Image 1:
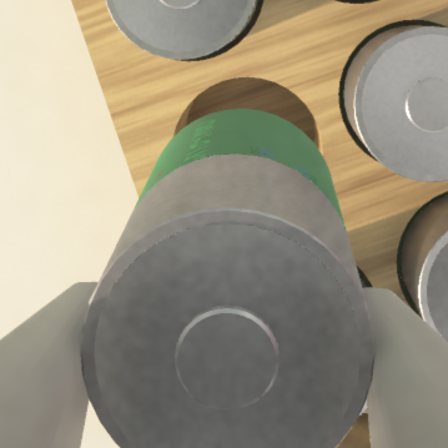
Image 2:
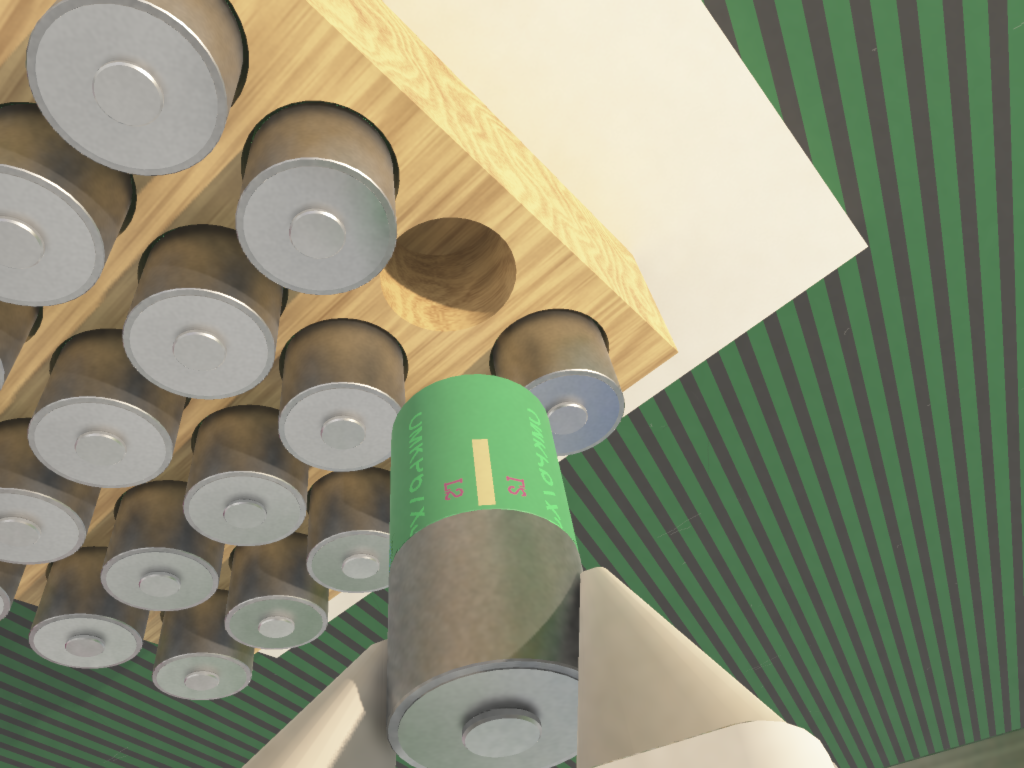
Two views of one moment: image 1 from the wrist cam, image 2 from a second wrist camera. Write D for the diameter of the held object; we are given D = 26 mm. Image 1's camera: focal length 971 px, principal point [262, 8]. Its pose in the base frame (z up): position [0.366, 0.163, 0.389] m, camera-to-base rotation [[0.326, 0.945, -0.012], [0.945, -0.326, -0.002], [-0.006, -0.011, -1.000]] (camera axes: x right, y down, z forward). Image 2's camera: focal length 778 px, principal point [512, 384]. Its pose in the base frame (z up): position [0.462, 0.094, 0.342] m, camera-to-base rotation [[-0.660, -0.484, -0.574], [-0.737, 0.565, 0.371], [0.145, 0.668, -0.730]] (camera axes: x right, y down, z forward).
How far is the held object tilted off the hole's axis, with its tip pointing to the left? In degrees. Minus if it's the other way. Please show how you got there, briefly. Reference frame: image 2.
Tip at [471, 435]
50 mm back along its center line: [501, 727]
If it were straight, that would be at [516, 740]
The difference has a component of 13.0 px to the left
At about 8.67 px/mm, that's 13.0 / 8.67 = 1.5 mm
Its back end leans asin(1.5 / 50) = 2° that way, so its tip points to the right
Answer: -2

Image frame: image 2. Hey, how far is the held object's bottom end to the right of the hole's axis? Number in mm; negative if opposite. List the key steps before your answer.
Tip at [471, 435], hole at [449, 277]
Gap along the axis ≈ 45.9 mm
Pushed straight in, it lands at [447, 277]
Its miss has a component of 1.2 px to the left
Scale that way ≈ 4.83 px/mm
Offset = 1.2 / 4.83 = 0.2 mm
Answer: -0.2

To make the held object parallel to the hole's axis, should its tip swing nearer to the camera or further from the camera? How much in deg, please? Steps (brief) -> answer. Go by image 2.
If it were straight, the held object would be seen about 46° from end-on
It's seen about 42° from end-on
Its back end leans 46 - 42 = 4° nearer to the camera, so its tip points further from the camera
Answer: 4 degrees nearer
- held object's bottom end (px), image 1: [241, 200]
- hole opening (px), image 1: [247, 152]
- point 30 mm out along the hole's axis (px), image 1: [243, 179]
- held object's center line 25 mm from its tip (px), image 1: [235, 260]
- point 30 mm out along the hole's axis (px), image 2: [463, 372]
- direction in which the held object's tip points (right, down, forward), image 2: [-0.11, -0.61, 0.78]
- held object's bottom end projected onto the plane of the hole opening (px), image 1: [248, 154]
